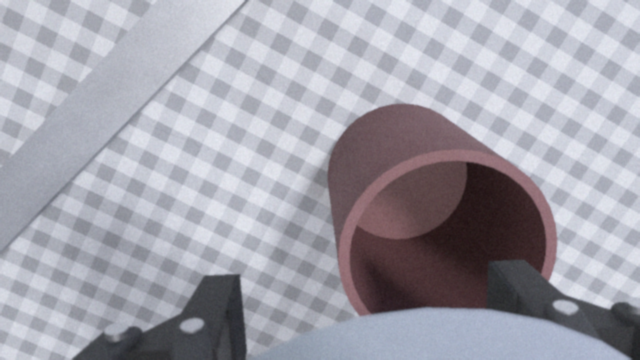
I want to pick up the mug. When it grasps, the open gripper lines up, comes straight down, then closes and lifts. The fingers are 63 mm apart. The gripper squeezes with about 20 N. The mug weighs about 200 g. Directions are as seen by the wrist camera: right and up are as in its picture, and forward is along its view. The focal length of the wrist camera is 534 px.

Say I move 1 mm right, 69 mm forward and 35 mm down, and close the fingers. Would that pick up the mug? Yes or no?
No
